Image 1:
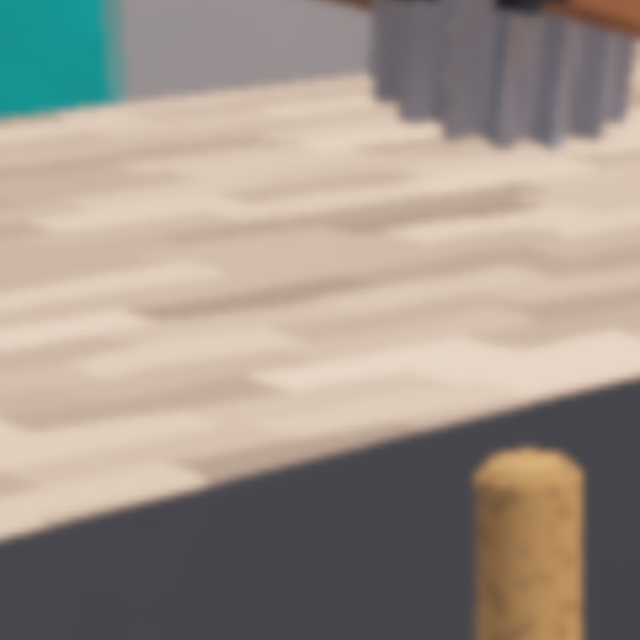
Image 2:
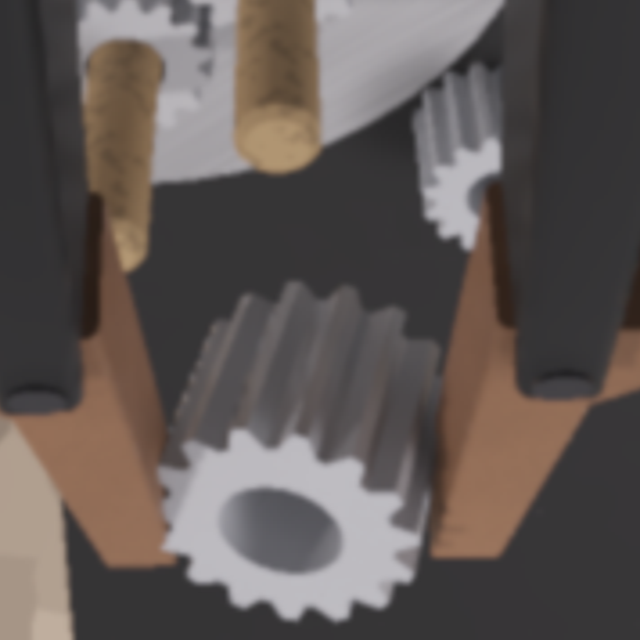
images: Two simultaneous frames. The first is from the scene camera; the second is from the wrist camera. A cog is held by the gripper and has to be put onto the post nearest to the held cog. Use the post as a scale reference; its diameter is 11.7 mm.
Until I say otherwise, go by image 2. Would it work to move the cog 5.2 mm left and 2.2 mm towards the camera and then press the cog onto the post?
Not yet. Tilt the cog's rear end 14° right and 7° away from the camera, pivoting on its leading end. Then make that move, and slide it straight on.
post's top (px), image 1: x=528, y=461
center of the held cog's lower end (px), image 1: x=498, y=94
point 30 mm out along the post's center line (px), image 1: x=526, y=187
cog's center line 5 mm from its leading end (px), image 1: x=503, y=50
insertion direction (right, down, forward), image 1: [0.00, 0.91, 0.41]
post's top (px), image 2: x=277, y=145
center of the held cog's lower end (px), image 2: x=327, y=381
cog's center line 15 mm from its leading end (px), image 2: x=297, y=475
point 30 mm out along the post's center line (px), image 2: x=279, y=311
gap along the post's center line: 39.0 mm
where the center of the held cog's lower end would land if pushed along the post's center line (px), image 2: x=318, y=157
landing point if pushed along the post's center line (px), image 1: x=502, y=450
